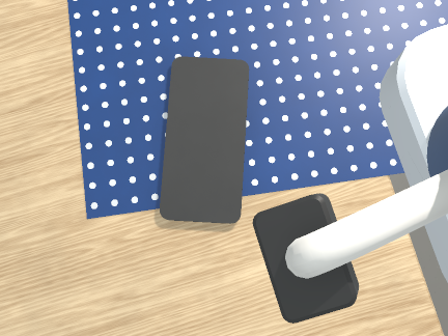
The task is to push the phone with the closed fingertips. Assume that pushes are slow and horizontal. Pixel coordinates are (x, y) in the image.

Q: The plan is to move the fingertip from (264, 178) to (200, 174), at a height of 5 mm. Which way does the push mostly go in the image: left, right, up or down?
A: left

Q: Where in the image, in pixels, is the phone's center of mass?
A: (205, 138)

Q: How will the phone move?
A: It slides, and turns clockwise by about 25° (seen from above).
